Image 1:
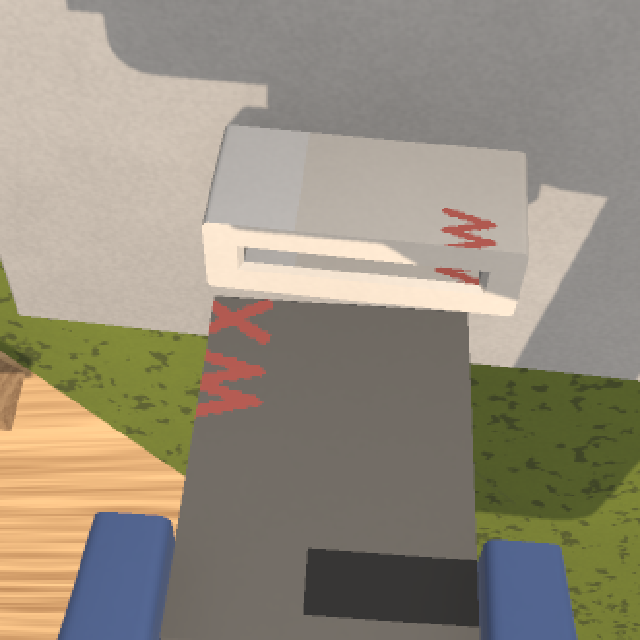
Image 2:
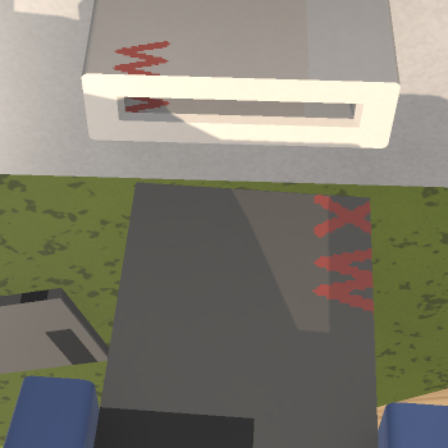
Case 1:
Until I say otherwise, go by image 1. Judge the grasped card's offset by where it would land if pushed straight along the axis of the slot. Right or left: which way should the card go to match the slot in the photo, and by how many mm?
Right, 1.6 mm
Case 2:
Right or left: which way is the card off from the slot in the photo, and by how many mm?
Left, 1.6 mm
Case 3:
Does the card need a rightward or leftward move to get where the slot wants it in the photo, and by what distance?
Rightward, 1.6 mm
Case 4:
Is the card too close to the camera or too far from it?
Too close
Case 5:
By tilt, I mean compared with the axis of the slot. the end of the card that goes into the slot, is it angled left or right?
left
